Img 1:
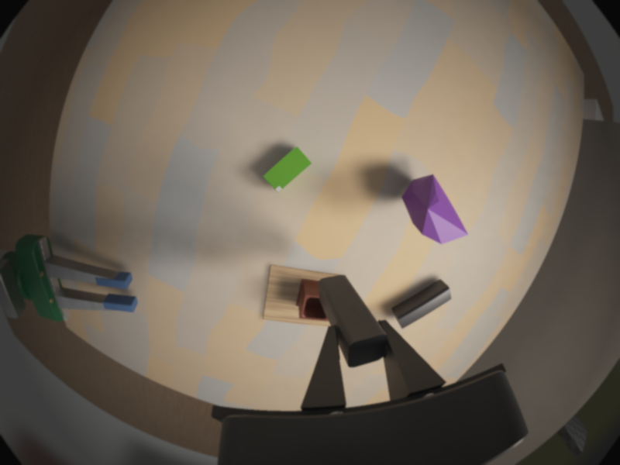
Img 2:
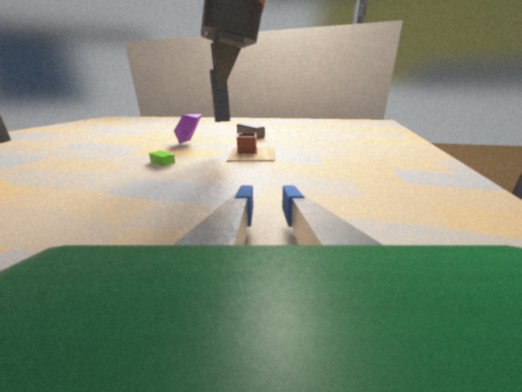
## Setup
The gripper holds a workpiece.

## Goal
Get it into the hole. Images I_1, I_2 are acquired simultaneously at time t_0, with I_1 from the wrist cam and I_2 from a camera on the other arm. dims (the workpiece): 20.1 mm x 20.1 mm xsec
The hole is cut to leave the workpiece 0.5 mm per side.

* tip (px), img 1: (333, 288)
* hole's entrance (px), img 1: (317, 308)
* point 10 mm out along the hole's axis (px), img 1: (318, 316)
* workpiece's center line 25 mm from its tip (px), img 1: (344, 309)
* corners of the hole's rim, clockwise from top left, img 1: (307, 296), (332, 299), (326, 319), (302, 317)
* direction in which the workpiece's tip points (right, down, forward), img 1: [-0.19, -0.32, 0.93]
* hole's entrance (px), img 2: (246, 135)
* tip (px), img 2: (222, 121)
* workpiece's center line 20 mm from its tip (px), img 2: (221, 105)
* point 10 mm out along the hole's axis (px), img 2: (246, 127)
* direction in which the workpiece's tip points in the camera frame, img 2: [0.05, 0.94, 0.33]
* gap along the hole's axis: 17.4 mm
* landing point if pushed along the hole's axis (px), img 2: (223, 135)
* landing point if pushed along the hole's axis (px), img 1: (329, 276)
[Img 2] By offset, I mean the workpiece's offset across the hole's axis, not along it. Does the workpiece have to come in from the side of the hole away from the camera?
Yes
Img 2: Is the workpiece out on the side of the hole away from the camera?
Yes
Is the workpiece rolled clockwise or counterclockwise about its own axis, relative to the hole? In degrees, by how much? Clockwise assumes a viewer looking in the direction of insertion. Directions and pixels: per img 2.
16 degrees counterclockwise
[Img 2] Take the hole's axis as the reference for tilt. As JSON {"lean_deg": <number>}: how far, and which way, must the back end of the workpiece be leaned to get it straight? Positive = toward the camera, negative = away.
{"lean_deg": 6}
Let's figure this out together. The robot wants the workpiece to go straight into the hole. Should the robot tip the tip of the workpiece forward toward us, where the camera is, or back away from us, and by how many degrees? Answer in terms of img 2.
Back away from us, 6 degrees.
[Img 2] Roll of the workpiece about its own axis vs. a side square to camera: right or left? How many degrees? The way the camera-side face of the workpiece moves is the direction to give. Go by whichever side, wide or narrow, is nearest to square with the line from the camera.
Hard to tell from this view: somewhere between 19 degrees left and 12 degrees right. A closer look or another angle would help.
